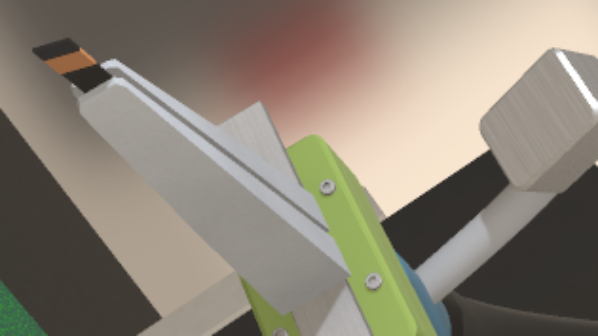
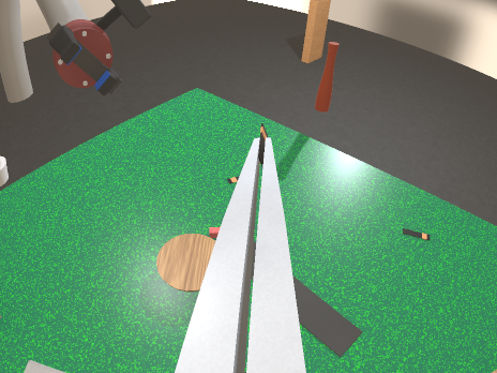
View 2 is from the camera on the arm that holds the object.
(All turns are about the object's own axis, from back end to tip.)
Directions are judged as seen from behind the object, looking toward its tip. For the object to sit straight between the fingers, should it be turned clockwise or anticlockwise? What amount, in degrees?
clockwise, 18 deg

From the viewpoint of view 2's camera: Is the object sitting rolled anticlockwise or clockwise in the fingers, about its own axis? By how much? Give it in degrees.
anticlockwise, 18 deg

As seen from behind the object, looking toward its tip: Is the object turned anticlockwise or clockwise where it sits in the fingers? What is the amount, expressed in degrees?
anticlockwise, 18 deg
